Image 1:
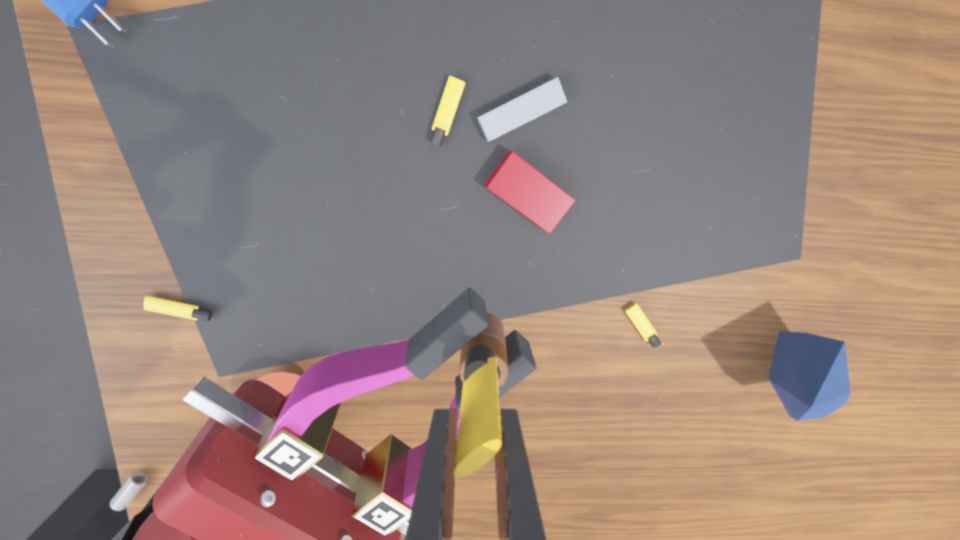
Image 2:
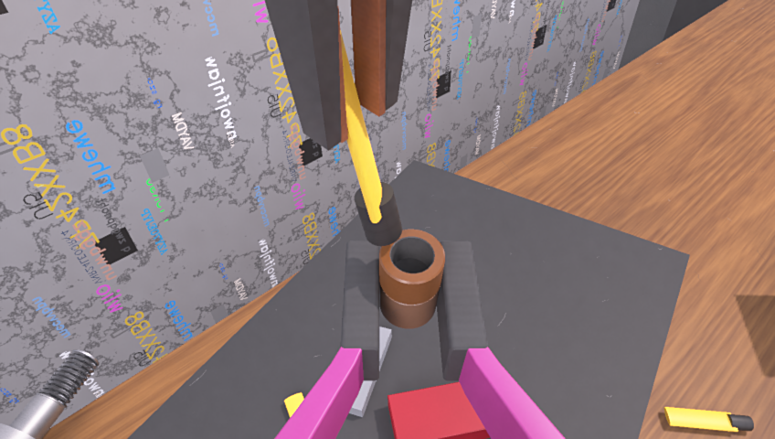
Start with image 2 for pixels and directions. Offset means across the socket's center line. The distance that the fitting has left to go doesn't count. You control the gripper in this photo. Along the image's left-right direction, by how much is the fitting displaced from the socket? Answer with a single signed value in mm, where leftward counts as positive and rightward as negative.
+6.8 mm
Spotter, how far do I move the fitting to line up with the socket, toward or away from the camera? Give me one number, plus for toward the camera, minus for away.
+4.1 mm
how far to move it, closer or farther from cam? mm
closer, 4.1 mm
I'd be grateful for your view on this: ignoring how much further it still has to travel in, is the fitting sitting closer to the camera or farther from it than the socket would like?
farther
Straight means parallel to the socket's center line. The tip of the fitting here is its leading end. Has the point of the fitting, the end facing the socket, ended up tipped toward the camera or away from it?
Toward the camera
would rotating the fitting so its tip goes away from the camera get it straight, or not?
yes
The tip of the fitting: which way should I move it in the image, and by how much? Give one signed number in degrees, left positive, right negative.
12°
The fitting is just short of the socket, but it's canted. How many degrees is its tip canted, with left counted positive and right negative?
-12°
